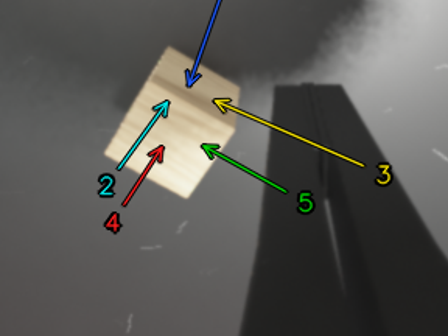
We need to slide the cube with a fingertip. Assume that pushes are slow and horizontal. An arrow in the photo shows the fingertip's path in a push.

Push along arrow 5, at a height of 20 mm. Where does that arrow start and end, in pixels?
From [285, 191] to [203, 146]

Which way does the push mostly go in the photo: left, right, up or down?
left

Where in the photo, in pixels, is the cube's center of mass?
[177, 118]

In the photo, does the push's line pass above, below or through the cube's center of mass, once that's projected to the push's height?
Through it

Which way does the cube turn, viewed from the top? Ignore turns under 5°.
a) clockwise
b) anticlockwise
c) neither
c
